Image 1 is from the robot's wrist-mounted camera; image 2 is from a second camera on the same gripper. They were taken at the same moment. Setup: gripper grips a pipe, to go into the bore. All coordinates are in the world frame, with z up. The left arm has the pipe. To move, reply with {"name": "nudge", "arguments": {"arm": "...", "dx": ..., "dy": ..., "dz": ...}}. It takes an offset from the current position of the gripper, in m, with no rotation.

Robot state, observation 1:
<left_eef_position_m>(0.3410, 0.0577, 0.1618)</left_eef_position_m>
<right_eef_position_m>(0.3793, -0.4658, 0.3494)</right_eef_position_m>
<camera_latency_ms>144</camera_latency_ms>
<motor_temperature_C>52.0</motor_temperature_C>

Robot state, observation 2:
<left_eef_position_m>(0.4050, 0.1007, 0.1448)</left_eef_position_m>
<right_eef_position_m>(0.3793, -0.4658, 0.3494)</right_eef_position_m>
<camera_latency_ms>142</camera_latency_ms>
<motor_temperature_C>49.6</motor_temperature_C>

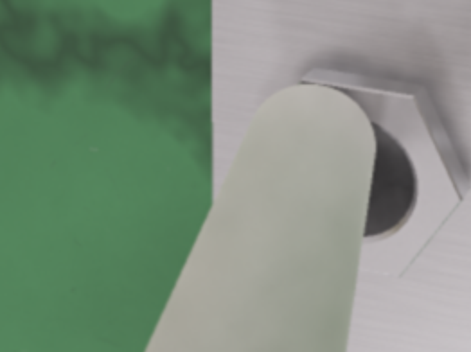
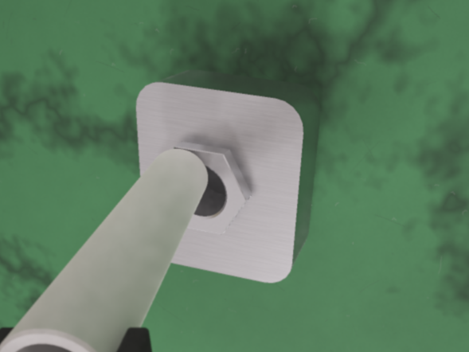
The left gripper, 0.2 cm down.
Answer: {"name": "nudge", "arguments": {"arm": "left", "dx": 0.0000, "dy": 0.0000, "dz": -0.0020}}

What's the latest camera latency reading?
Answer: 142 ms

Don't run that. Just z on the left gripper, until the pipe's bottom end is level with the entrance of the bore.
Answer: {"name": "nudge", "arguments": {"arm": "left", "dx": 0.0000, "dy": 0.0000, "dz": -0.0029}}
